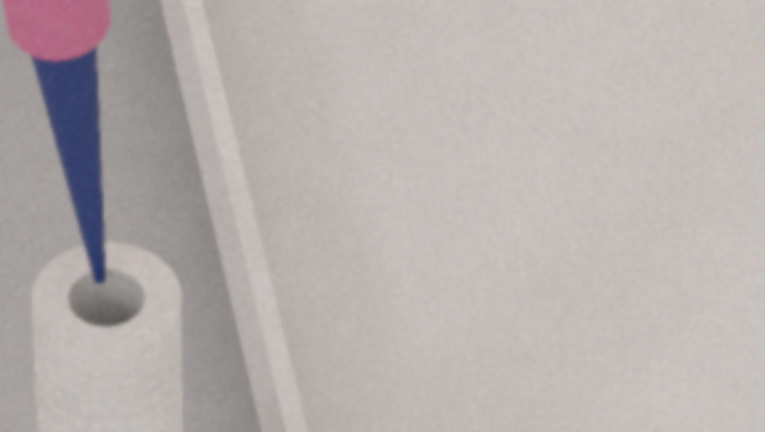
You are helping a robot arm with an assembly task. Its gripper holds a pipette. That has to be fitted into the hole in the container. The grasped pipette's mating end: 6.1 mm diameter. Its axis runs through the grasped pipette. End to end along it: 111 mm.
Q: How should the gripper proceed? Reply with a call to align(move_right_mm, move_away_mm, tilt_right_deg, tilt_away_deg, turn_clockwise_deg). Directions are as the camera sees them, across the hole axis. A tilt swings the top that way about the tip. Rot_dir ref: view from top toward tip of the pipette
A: align(0.5, -2.1, 4, 5, 0)
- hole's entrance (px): (106, 297)
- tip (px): (100, 279)
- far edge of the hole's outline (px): (105, 269)
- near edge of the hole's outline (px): (107, 326)
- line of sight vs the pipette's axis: 37.4°
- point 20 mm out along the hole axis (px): (102, 146)

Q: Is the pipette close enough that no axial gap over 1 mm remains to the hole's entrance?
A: yes
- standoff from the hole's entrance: 0.2 mm
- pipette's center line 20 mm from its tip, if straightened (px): (95, 127)
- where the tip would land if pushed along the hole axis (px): (100, 280)
